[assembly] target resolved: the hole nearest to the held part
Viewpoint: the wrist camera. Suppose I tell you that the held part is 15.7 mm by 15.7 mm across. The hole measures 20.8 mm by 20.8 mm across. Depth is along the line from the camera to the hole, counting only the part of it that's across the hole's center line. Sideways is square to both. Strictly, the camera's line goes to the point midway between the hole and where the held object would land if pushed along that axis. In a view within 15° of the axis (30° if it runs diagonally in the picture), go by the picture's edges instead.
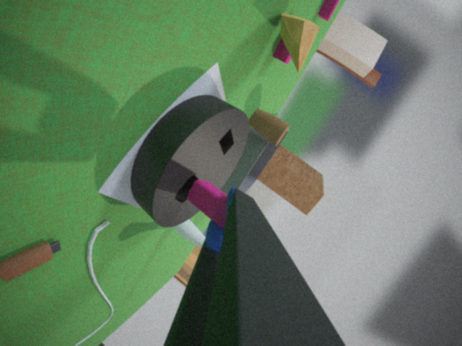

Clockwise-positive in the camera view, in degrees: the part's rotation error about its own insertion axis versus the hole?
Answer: -22°

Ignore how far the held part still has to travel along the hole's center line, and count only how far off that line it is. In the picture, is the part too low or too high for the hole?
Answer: It's too high in the picture.

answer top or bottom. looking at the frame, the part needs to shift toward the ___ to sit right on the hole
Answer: bottom

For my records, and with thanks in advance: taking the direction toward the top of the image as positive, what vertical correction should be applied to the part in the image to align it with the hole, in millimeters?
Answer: -4 mm

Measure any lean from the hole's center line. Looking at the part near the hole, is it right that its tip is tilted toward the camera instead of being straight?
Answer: No

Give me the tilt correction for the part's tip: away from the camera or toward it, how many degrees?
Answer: Toward the camera, 12°

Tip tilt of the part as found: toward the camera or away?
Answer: As found, the tip is tilted 12° away from the camera.
